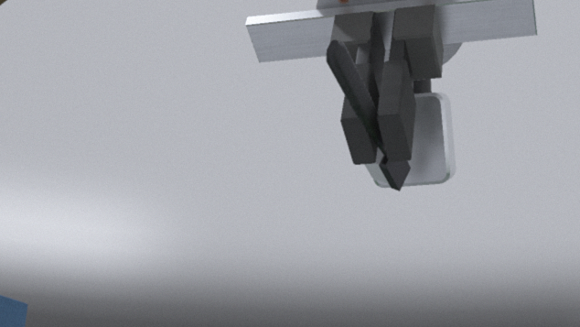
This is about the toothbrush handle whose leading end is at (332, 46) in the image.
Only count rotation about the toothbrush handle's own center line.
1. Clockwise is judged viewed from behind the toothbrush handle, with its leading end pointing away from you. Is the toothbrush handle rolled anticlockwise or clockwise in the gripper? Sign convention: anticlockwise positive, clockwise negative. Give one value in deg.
25
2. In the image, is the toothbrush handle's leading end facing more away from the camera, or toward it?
Toward
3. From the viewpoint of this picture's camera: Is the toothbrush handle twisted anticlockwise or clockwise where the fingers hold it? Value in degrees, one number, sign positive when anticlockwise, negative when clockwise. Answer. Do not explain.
-25
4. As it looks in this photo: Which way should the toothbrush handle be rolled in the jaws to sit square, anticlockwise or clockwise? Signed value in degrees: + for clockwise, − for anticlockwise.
-25
